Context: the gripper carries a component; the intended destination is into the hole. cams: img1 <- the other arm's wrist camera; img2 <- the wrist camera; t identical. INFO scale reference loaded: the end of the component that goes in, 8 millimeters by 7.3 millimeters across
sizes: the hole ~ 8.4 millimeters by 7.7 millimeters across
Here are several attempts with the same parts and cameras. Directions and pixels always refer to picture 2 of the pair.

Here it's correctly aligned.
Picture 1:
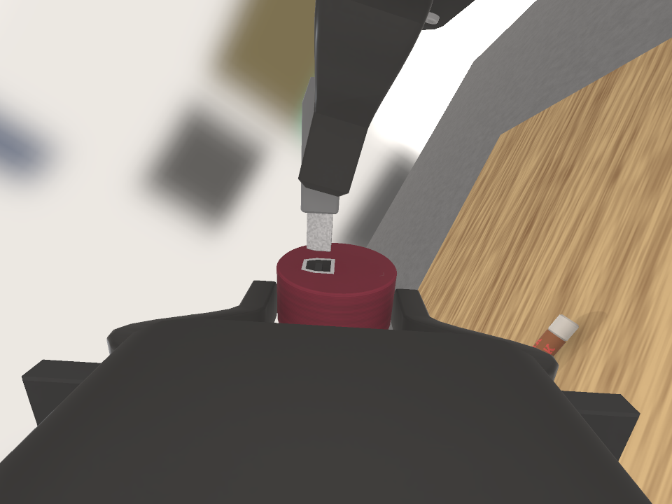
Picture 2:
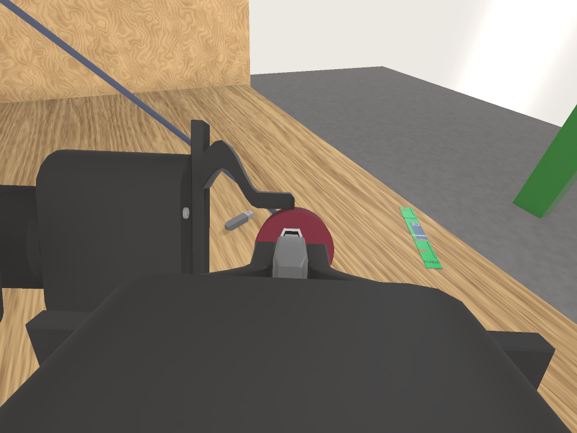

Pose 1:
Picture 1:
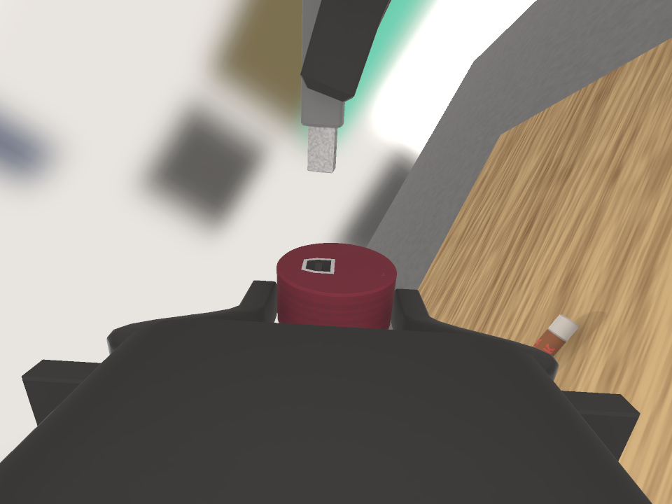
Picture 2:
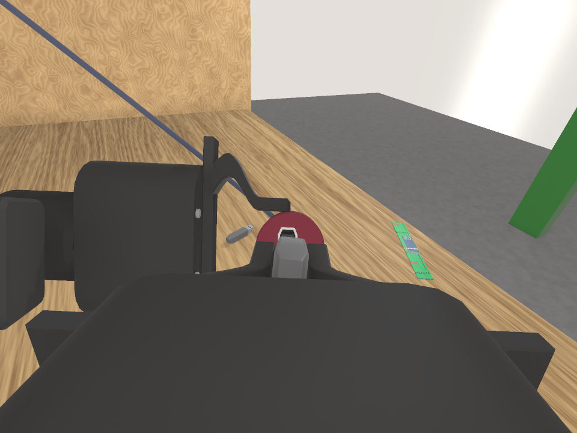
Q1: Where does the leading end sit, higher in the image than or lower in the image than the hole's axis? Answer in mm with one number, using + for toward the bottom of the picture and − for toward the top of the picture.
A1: 0

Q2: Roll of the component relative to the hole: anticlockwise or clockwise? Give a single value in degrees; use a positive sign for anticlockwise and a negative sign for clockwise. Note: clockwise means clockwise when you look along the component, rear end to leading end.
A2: -4

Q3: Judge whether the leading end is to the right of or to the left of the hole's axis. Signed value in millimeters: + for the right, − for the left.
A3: 2
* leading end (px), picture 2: [291, 245]

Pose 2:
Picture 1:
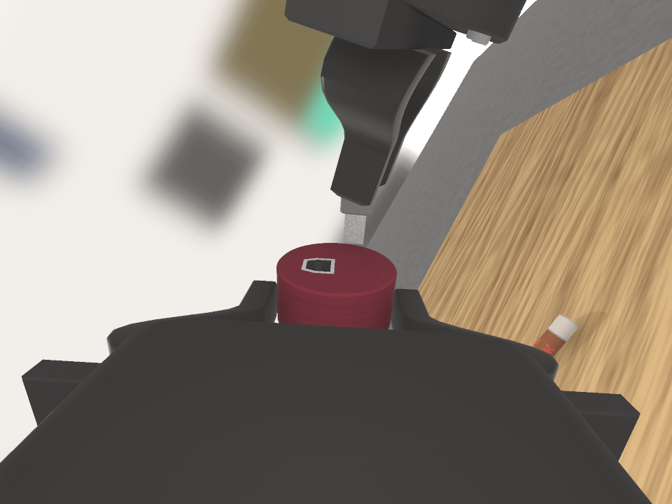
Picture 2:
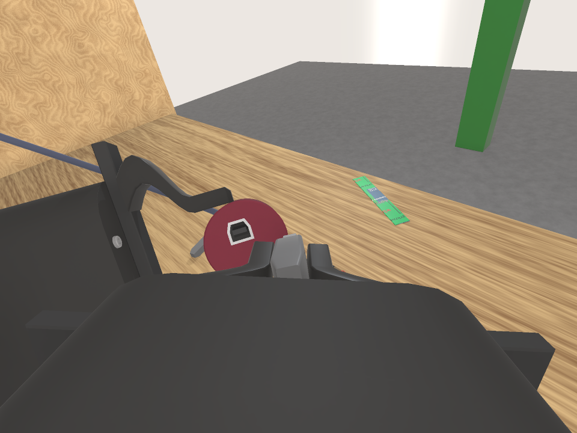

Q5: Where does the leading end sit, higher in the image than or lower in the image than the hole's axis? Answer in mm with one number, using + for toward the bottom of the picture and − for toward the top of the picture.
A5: 5

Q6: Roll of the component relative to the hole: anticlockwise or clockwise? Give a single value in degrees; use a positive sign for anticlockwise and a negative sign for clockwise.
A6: -4

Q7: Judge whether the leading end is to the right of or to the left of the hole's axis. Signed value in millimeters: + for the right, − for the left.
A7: 23
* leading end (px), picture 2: [291, 242]

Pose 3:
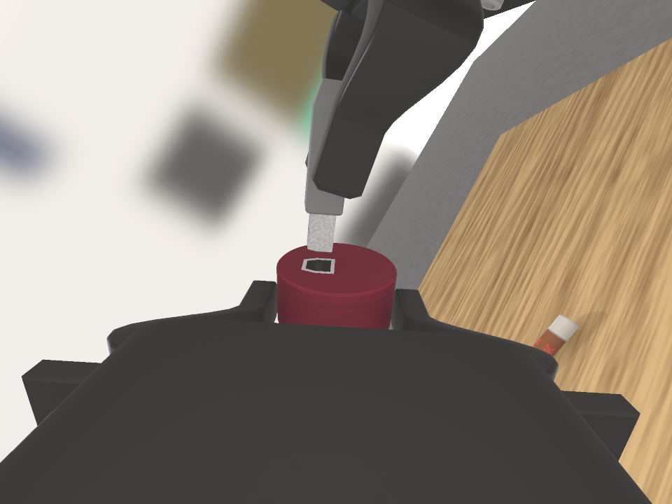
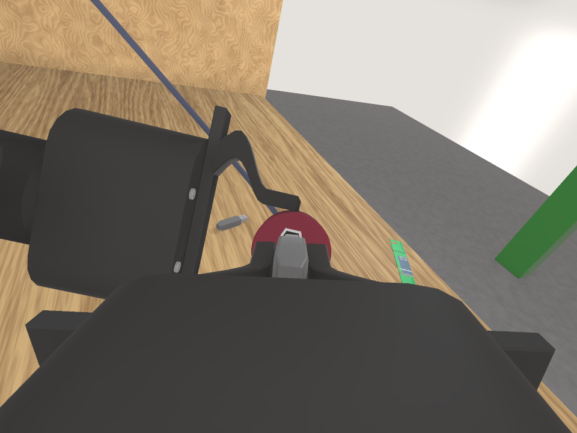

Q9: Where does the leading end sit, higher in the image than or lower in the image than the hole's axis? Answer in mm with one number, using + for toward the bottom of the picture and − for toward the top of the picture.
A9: 0

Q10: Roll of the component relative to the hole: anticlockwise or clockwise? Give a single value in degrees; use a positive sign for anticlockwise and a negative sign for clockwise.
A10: 8

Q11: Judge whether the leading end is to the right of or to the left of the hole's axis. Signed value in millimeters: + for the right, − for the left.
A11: 0
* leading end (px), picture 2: [291, 242]
